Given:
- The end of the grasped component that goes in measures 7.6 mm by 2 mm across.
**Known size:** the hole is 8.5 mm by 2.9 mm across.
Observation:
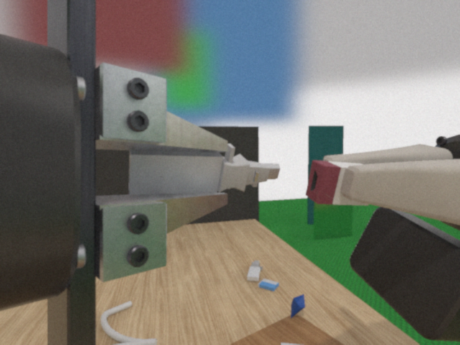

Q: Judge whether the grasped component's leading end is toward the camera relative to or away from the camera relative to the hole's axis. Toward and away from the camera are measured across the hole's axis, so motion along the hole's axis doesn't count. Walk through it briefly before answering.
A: Tip at (277, 172), hole at (314, 181)
Gap along the axis ≈ 10.3 mm
Pushed straight in, it lands at (300, 173)
Its miss has a component of 14.6 px away from the camera
Scale that way ≈ 1.3 px/mm
Offset = 14.6 / 1.3 = 11.2 mm
Answer: away
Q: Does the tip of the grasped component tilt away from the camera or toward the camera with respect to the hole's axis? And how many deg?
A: away, 8°
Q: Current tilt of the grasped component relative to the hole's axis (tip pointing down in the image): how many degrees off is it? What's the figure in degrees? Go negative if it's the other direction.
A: -3
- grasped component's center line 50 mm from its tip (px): (155, 172)
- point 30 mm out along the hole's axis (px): (240, 177)
